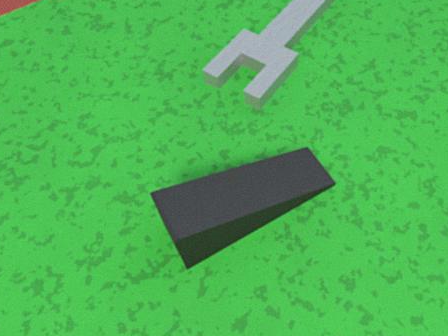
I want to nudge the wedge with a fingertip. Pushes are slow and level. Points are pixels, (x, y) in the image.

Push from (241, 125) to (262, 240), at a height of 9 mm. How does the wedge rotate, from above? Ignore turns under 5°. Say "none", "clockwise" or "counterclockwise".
clockwise
